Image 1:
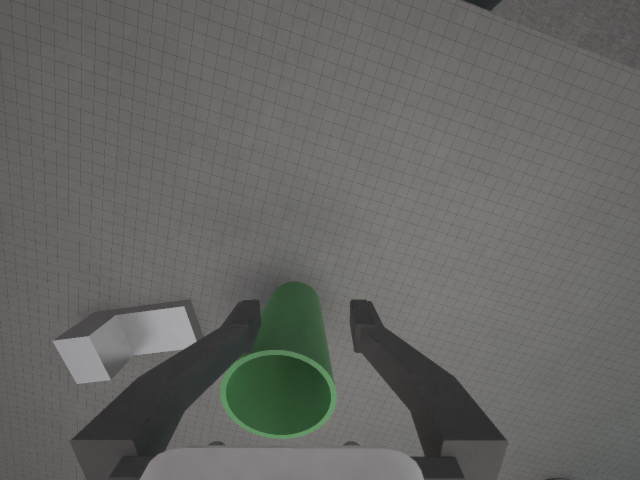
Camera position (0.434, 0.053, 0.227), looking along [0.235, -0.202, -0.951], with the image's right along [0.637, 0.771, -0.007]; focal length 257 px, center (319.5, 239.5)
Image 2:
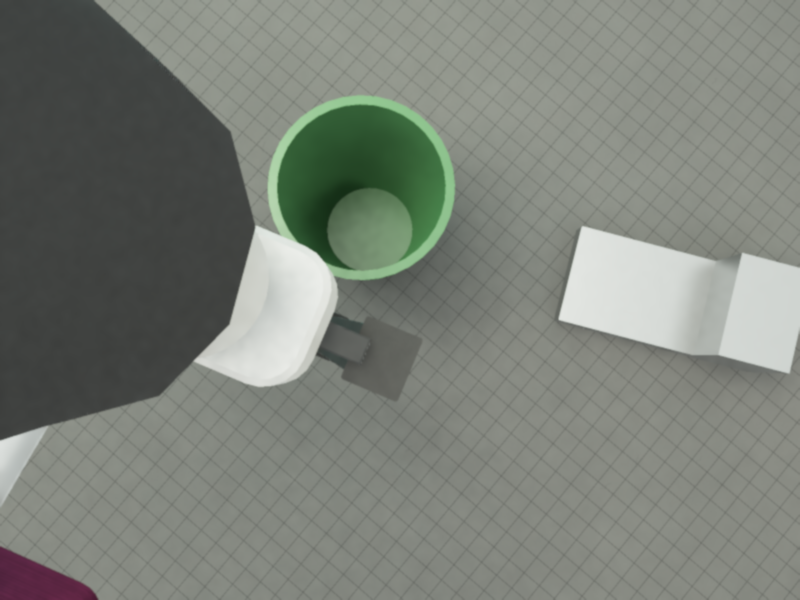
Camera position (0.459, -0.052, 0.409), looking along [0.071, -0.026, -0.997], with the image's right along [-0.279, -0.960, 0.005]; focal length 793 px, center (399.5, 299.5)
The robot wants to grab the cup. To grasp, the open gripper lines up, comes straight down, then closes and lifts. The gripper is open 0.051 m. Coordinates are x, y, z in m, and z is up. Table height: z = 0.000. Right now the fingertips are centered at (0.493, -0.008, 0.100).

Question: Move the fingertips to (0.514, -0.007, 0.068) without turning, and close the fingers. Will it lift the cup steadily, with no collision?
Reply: No

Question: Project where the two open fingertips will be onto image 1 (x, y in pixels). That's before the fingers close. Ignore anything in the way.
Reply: (292, 304) and (364, 304)

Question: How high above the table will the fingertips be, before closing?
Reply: 0.068 m

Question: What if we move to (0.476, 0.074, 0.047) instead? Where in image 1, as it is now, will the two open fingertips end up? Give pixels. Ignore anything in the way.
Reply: (346, 185) and (420, 184)

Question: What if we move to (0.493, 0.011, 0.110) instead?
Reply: (282, 303) and (380, 302)

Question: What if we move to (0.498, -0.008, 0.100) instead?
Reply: (266, 317) and (354, 317)

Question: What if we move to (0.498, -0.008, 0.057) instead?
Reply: (278, 282) and (347, 282)

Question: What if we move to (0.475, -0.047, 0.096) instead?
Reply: (194, 322) and (279, 322)

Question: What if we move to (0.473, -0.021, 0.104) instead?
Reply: (217, 305) and (309, 304)

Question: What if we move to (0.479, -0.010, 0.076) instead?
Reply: (252, 278) and (330, 277)

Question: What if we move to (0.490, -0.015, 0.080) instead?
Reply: (256, 295) and (335, 295)
